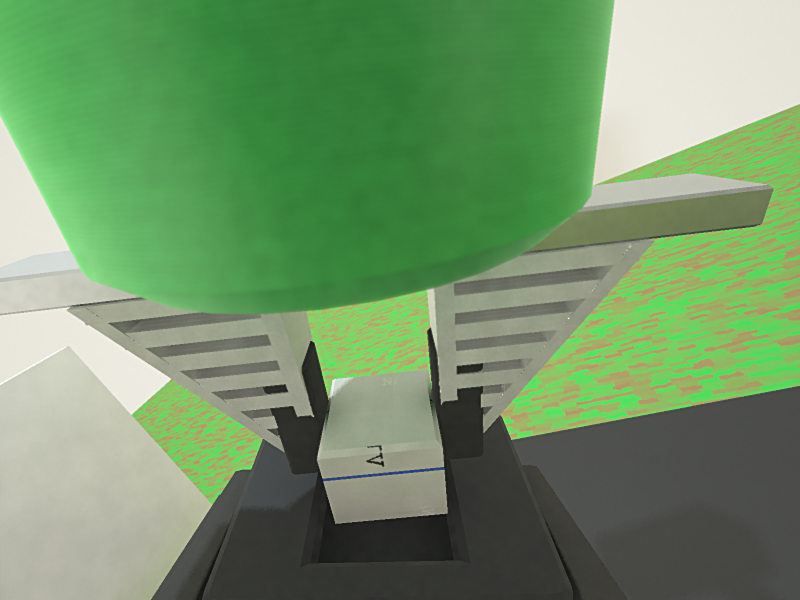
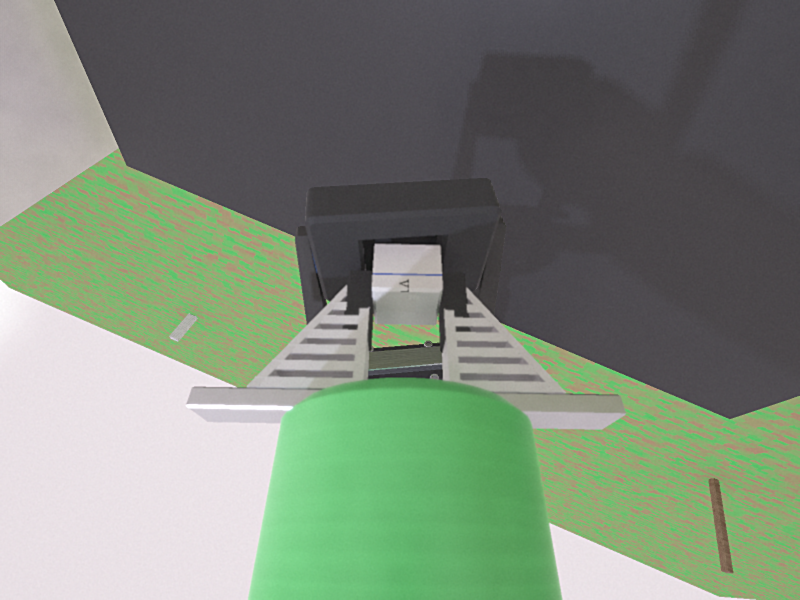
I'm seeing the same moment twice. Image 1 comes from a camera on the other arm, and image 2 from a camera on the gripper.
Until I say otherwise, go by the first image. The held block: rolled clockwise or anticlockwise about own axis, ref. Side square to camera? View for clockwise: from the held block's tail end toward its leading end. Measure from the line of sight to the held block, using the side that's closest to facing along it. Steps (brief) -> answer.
Across its leading end, its midline runs from [346, 477] to [435, 468]
Square to the camera, that would run from [345, 482] to [434, 464]
So it's rolled about 7° clockwise
Final answer: clockwise

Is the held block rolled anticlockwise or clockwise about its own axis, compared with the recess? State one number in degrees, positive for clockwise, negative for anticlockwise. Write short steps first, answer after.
Across its leading end, its midline runs from [346, 477] to [435, 468]
Matched to the recess, that would run from [346, 477] to [435, 468]
So it's rolled about 0°
Final answer: 0

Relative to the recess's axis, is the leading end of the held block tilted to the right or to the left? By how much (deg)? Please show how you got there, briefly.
Leading end at [390, 473]
20 mm back along its center line: [379, 406]
If it were straight, that would be at [390, 405]
The difference has a component of 10.9 px to the left
At about 4.82 px/mm, that's 10.9 / 4.82 = 2.3 mm
Its tail end leans asin(2.3 / 20) = 7° that way, so its leading end points to the right
Final answer: right, 7°

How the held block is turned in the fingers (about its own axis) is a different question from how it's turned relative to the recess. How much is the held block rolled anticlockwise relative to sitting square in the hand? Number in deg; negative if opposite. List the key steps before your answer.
Across its leading end, its midline runs from [346, 477] to [435, 468]
Square in the fingers, that would run from [346, 477] to [435, 468]
So it's rolled about 0°
Final answer: 0

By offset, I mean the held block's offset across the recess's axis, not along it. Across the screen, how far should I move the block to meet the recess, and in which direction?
1.3 mm to the left

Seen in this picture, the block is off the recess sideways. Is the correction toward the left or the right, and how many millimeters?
Toward the left, 1.3 mm

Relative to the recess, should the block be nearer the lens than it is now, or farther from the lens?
Nearer

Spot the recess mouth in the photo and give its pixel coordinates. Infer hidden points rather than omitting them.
[385, 488]

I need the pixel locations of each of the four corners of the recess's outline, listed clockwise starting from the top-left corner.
[329, 440], [439, 438], [461, 555], [309, 558]

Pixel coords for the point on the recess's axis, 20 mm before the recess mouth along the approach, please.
[384, 421]

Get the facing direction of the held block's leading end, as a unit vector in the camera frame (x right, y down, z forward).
[0.12, 0.89, 0.43]

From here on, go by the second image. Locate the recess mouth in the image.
[402, 266]

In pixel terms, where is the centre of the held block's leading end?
[406, 263]

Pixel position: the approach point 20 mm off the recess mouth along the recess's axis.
[408, 309]

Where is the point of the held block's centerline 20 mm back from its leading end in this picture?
[406, 308]

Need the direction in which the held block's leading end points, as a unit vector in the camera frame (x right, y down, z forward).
[0.01, -0.83, 0.56]

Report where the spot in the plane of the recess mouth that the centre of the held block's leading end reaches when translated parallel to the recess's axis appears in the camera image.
[406, 260]

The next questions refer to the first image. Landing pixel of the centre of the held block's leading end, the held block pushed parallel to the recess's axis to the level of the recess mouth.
[390, 477]
